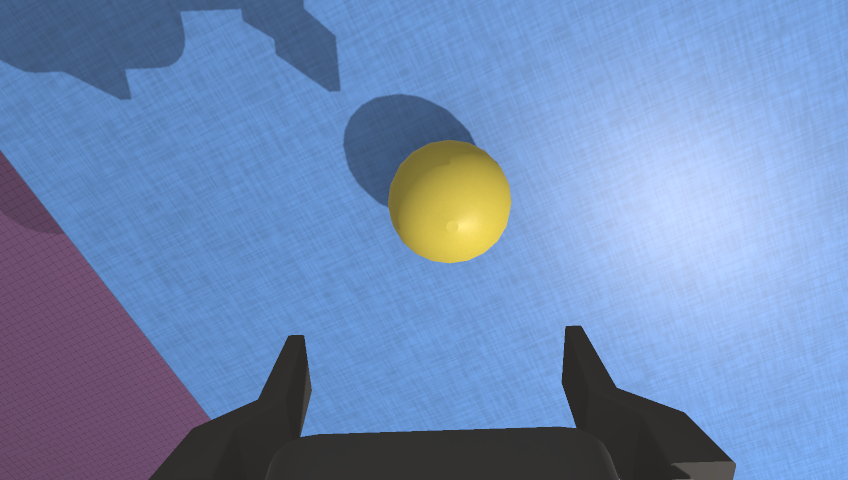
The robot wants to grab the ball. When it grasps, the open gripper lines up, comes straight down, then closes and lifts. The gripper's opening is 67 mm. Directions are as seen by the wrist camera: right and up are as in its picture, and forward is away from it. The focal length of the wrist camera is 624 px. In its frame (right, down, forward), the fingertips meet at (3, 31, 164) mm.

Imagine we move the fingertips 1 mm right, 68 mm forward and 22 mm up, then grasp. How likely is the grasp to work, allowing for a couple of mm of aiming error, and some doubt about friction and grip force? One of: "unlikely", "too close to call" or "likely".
unlikely

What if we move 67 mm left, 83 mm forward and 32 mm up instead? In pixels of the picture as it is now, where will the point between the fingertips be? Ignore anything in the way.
(261, 238)

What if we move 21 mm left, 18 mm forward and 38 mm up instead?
(360, 216)

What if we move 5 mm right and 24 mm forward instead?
(451, 344)

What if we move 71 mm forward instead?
(432, 323)

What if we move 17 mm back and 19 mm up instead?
(436, 291)

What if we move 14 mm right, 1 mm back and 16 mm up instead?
(487, 299)

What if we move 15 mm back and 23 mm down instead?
(436, 466)
